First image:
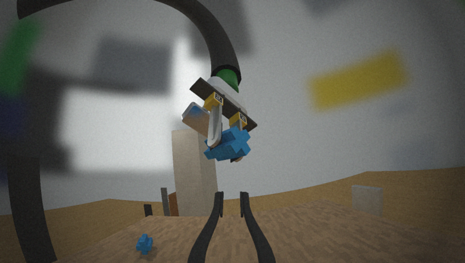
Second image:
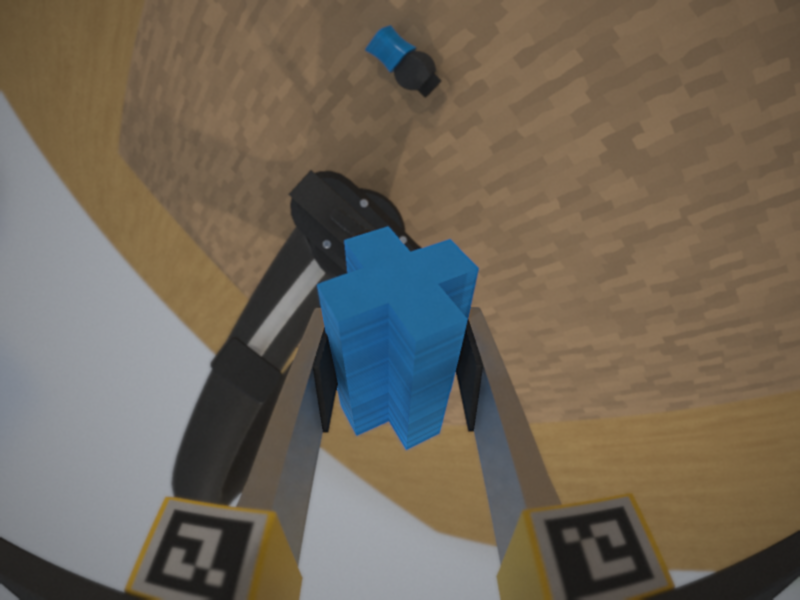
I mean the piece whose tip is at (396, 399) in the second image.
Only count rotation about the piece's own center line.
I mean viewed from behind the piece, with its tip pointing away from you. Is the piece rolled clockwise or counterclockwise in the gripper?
counterclockwise
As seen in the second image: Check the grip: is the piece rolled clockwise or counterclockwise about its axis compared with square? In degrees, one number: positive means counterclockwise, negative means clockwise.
28.0
